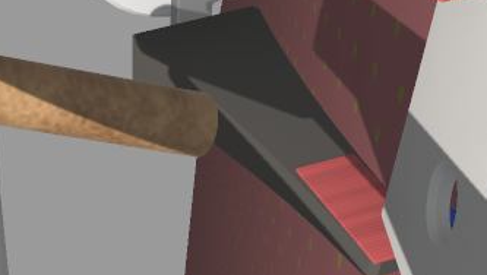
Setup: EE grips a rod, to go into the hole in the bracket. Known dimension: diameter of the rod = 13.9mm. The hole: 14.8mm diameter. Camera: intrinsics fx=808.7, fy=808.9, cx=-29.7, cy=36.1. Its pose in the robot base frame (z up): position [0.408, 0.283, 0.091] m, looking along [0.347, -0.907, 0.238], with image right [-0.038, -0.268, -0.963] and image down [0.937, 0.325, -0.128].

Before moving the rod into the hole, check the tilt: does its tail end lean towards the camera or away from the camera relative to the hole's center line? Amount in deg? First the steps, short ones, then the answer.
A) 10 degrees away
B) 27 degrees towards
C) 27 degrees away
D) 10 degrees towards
If it were straight, the rod would be seen about 87° from end-on
It's seen about 60° from end-on
Its tail end leans 87 - 60 = 27° towards the camera, so its tip points away from the camera
=> B
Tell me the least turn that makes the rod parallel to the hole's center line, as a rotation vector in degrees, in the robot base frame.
[24, 12, 0]
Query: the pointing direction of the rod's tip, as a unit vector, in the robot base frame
[0.21, -0.40, -0.89]
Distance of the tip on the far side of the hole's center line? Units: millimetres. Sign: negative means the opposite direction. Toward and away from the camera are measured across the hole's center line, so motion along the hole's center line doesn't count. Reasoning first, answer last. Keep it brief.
Tip at (200, 124), hole at (441, 202)
Gap along the axis ≈ 47.8 mm
Pushed straight in, it lands at (447, 161)
Its miss has a component of 1.8 px towards the camera
Scale that way ≈ 1.74 px/mm
Offset = 1.8 / 1.74 = 1.0 mm
=> -1.0
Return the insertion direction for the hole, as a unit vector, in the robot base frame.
[0.00, 0.00, -1.00]
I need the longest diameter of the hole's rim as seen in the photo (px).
74 px
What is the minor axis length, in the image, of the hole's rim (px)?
25 px
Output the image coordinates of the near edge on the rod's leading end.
(217, 127)
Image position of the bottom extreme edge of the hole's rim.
(437, 239)
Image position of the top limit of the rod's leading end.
(204, 92)
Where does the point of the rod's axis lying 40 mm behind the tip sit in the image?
(23, 94)
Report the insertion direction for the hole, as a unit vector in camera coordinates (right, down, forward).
[0.96, 0.13, -0.24]
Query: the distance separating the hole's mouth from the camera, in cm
19.0 cm
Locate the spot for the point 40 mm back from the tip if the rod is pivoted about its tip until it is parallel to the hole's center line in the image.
(17, 97)
